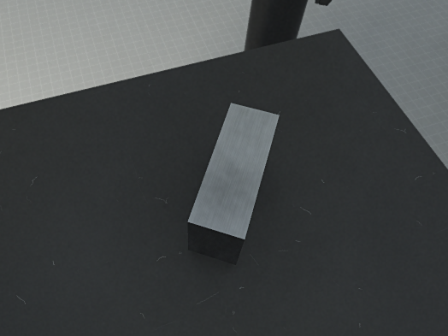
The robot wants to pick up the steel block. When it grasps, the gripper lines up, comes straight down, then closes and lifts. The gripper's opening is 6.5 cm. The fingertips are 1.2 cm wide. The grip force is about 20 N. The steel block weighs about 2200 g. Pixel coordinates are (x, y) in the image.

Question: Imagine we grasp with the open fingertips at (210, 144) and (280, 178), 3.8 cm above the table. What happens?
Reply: It swings in the fingers, since they grip too far from its center of mass.
